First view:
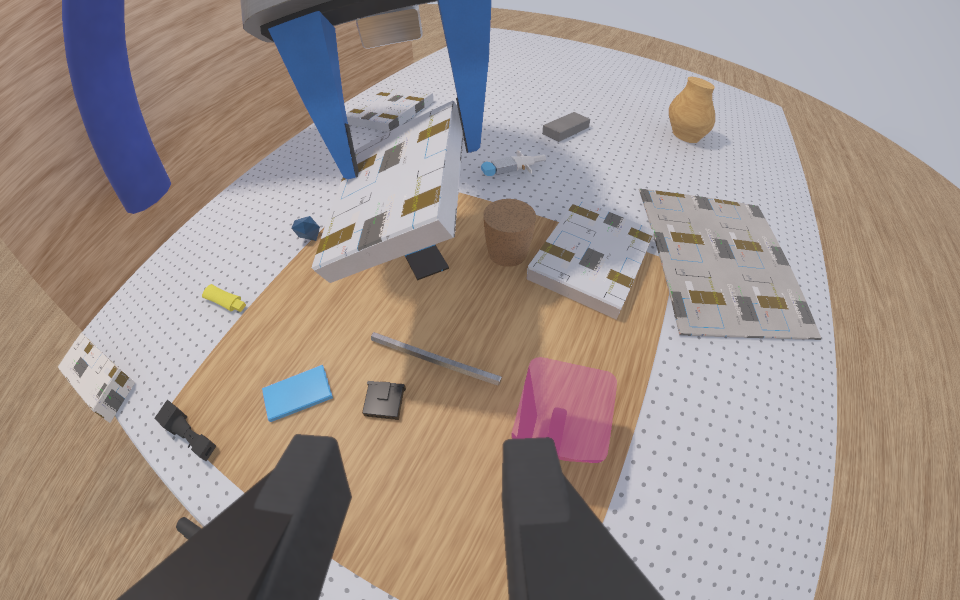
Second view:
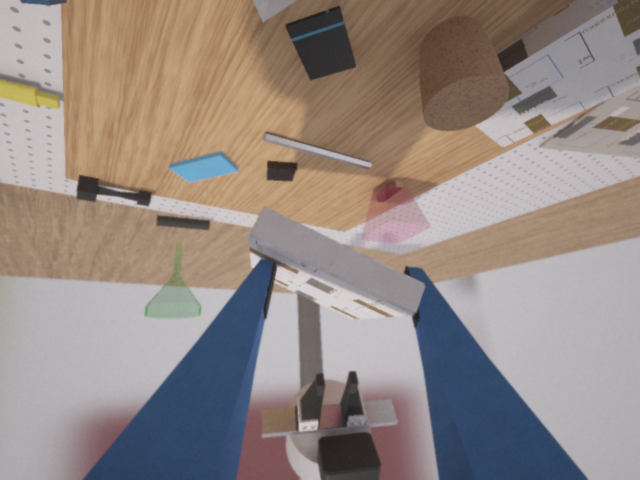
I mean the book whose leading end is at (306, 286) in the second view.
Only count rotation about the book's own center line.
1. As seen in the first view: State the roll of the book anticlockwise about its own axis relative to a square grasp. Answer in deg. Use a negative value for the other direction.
+21
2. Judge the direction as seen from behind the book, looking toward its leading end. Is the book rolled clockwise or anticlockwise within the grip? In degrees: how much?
Clockwise, 21°
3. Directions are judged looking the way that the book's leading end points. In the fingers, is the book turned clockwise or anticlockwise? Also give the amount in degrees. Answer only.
Clockwise, 21°
